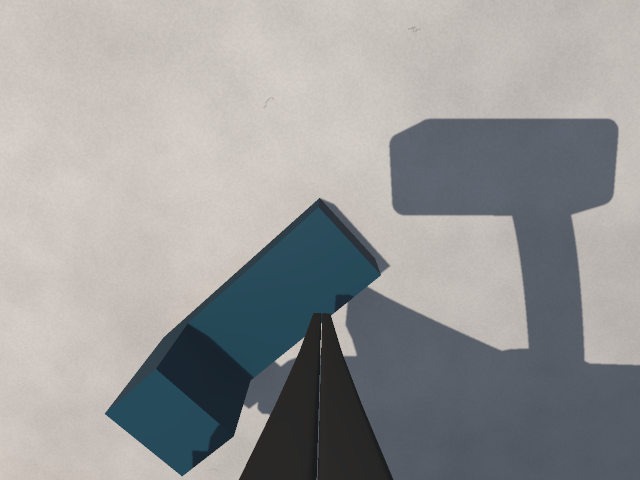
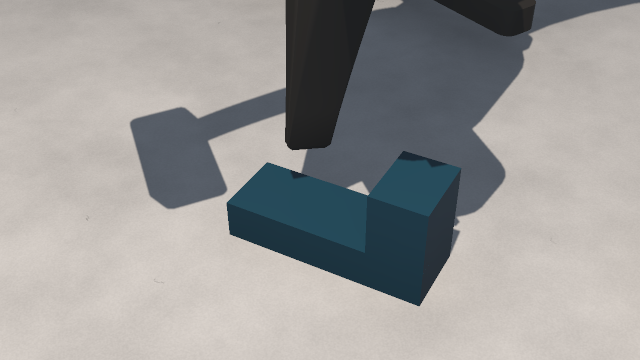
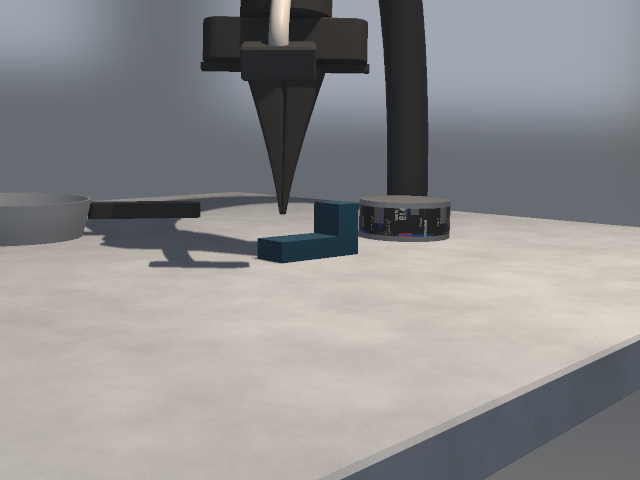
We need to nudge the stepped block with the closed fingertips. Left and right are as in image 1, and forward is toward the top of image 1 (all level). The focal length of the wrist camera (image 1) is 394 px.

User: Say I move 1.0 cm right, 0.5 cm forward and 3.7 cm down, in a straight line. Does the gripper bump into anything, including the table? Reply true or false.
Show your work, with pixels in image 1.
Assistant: Path of the gripper's tip: (321, 334) to (350, 271)
Height above the table: 3.3 cm to -0.4 cm
After 1.8 cm, a finger hits the stepped block at (330, 315).
Answer: true

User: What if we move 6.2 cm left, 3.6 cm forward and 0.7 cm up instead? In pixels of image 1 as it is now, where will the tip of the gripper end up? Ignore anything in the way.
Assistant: (61, 212)

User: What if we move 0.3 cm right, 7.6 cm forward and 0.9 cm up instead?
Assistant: (333, 26)

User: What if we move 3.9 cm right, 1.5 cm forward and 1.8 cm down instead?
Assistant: (447, 265)
